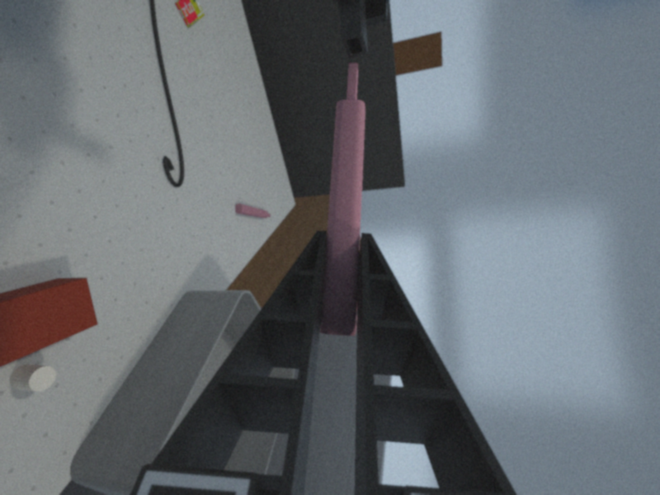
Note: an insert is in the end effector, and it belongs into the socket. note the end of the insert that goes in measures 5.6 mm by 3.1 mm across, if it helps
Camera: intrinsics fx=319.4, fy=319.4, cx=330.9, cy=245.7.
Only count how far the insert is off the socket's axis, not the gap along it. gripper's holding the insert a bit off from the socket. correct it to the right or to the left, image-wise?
to the right
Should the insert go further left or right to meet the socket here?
right
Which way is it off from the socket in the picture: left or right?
Left
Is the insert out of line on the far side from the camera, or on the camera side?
On the far side from the camera, 7.9 mm.
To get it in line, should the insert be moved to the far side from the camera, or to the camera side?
To the camera side, 7.9 mm.
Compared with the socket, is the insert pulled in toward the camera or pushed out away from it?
Pushed out
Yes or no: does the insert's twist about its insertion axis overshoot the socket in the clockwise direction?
Yes
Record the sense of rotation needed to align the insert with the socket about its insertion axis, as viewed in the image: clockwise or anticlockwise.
anticlockwise
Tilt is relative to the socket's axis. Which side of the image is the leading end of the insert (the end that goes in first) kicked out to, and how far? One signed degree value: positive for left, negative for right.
-5°
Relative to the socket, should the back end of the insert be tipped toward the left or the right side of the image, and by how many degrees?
Toward the right side, 5 degrees
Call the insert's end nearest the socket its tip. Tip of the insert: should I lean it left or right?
Left.
